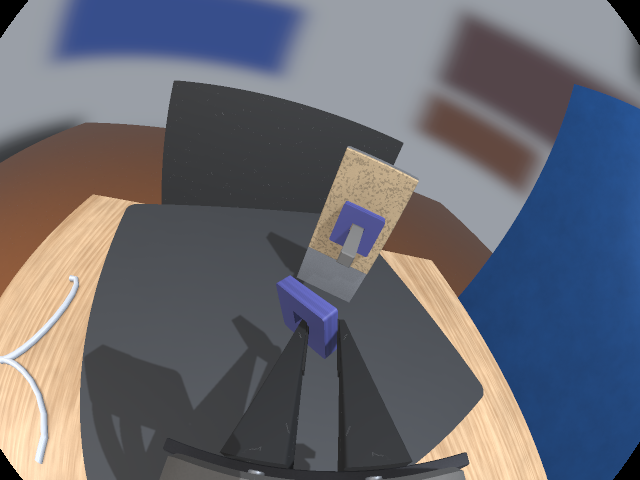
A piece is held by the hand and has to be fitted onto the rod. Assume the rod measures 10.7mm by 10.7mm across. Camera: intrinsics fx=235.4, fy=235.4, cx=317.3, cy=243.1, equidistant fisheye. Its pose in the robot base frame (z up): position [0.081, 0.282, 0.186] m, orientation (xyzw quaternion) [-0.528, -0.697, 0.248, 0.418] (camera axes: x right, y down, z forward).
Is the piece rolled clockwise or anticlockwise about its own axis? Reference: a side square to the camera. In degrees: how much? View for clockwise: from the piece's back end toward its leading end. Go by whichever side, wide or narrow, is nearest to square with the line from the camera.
33 deg anticlockwise
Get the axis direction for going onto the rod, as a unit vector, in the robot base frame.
[-0.98, 0.22, 0.00]
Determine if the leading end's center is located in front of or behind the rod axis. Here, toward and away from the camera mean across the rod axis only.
Behind
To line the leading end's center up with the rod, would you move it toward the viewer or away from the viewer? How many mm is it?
15 mm toward
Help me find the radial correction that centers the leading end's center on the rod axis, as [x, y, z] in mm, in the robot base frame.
[0.9, 4.2, 15.4]
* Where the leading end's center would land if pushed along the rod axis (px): (332, 272)
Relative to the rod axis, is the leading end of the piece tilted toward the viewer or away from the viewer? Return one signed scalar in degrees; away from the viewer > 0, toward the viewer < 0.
-15
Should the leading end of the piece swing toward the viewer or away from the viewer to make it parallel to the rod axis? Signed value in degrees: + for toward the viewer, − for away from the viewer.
-15
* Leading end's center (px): (313, 313)
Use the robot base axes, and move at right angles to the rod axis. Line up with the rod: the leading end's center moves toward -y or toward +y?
+y
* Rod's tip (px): (345, 260)
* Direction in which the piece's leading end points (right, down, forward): [0.72, -0.40, 0.56]
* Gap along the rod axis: 45 mm
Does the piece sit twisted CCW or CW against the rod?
It sits twisted 19° CCW.
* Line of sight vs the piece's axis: 66 deg
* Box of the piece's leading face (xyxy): [289, 274, 338, 350]
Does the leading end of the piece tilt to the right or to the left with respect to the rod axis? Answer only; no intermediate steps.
Right
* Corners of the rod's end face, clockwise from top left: (341, 252), (353, 258), (348, 267), (337, 262)
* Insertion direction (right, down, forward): [0.29, -0.45, 0.85]
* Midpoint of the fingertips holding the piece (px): (323, 321)
